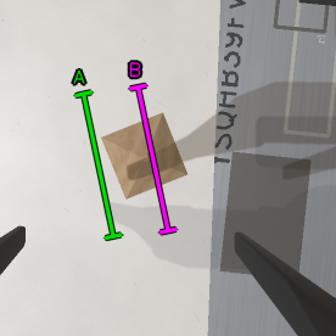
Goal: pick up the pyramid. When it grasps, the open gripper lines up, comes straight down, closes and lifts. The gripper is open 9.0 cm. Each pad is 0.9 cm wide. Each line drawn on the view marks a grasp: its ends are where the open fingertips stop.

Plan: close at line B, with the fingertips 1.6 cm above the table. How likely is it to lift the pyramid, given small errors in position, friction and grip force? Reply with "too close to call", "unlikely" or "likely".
unlikely
